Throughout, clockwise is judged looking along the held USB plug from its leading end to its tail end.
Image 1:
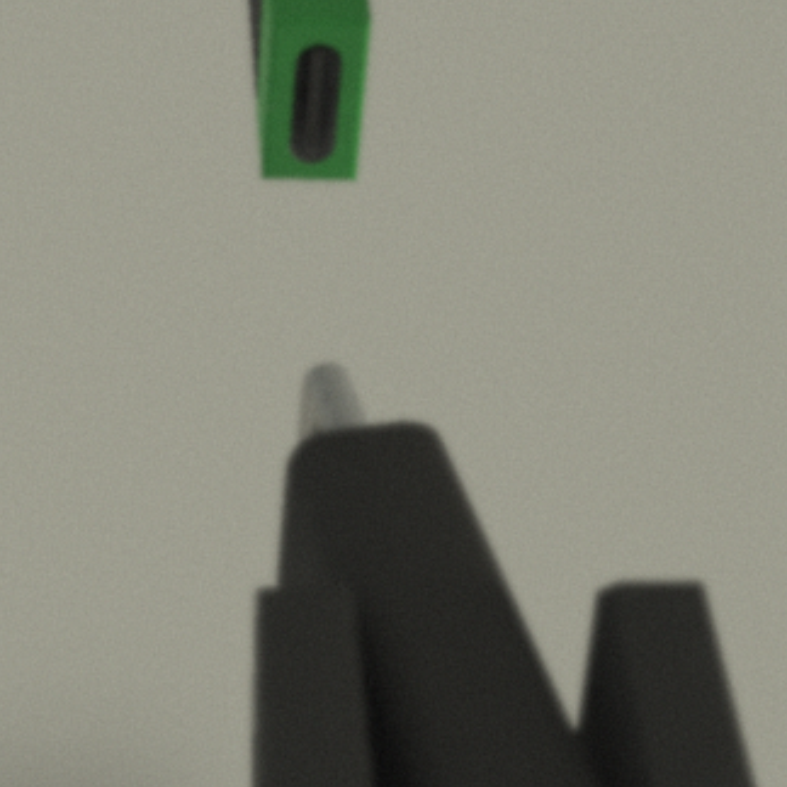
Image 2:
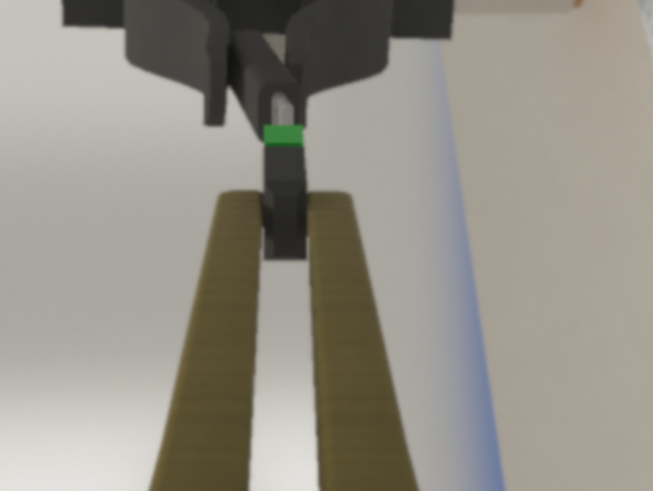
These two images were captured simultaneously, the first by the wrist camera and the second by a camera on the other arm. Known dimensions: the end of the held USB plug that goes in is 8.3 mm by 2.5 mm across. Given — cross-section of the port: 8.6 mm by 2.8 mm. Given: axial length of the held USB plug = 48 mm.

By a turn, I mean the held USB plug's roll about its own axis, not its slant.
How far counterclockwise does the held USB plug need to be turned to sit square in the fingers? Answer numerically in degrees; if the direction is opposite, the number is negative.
-2
